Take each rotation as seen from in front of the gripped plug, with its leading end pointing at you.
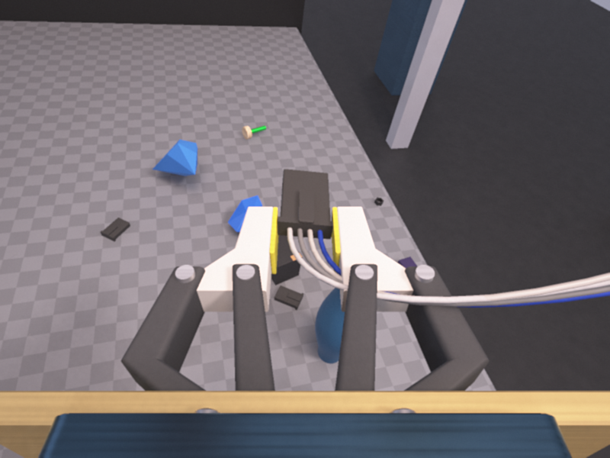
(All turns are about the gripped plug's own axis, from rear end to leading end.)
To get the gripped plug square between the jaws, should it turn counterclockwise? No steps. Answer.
No
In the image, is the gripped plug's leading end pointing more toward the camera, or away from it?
Away
